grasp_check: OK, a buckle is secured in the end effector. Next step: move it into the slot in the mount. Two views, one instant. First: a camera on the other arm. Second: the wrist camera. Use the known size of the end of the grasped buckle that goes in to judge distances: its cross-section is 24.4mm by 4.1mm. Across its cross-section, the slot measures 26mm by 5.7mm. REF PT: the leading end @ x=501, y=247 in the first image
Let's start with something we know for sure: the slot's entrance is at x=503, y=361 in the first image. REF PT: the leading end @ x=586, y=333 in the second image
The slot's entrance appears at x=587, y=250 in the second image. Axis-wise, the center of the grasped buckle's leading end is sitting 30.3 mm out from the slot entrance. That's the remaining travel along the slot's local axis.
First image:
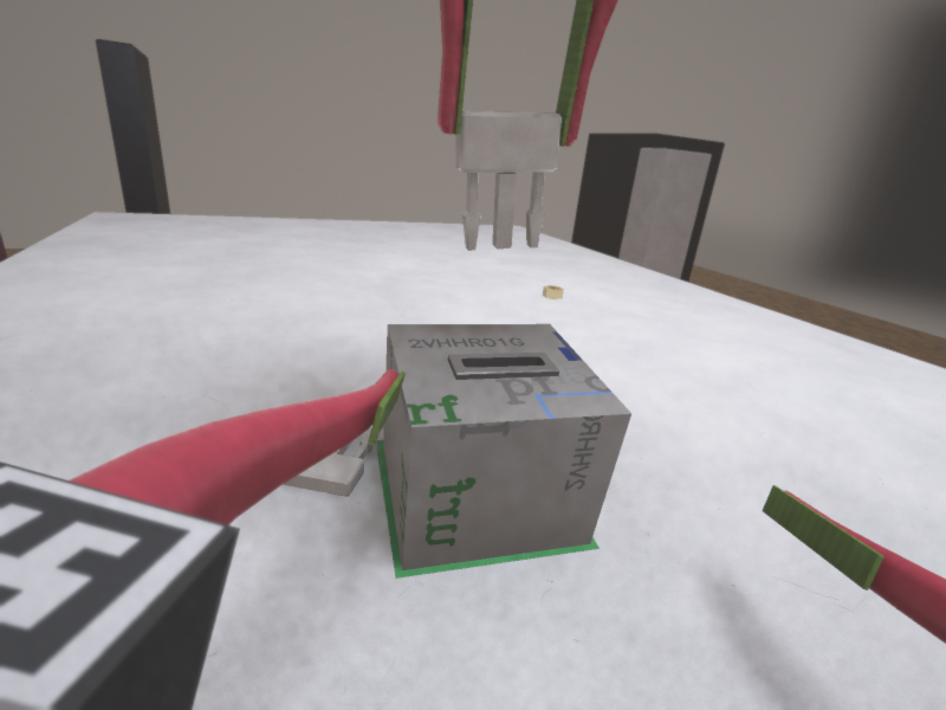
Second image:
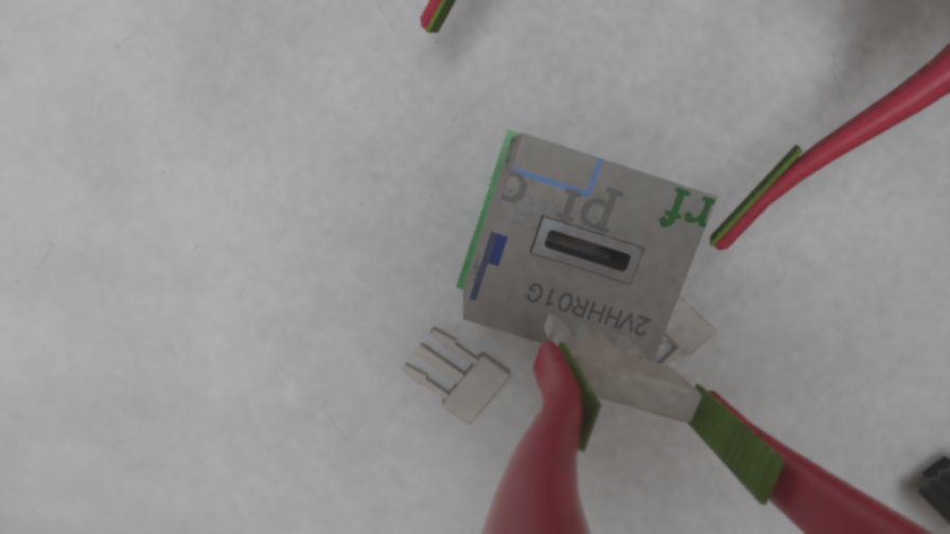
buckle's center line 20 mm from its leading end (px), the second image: x=609, y=361
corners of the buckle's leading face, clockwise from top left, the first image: x=465, y=246, x=533, y=244, x=538, y=247, x=468, y=250
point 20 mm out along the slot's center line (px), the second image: x=601, y=262
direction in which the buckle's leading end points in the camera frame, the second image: [-0.09, -0.21, 0.97]
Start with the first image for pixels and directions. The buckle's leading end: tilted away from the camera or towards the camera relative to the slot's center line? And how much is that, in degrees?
1 deg away
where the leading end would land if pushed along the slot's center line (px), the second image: x=567, y=304
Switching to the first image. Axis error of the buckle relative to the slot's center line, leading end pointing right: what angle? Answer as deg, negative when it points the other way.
5
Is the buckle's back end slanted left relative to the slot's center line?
yes
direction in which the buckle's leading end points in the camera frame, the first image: [-0.03, 0.88, 0.48]
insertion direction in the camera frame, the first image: [-0.11, 0.88, 0.46]
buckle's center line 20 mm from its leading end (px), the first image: x=505, y=178
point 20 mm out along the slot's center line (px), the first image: x=513, y=300
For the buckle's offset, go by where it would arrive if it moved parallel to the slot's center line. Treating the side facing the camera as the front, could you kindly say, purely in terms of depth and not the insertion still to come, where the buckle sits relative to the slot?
Behind it
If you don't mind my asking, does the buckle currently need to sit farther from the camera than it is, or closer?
closer
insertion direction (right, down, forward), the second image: [-0.01, -0.18, 0.98]
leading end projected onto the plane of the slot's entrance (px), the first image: x=489, y=336
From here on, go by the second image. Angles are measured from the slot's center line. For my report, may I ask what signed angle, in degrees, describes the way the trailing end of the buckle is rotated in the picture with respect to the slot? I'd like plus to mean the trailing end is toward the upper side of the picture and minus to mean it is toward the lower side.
-2°
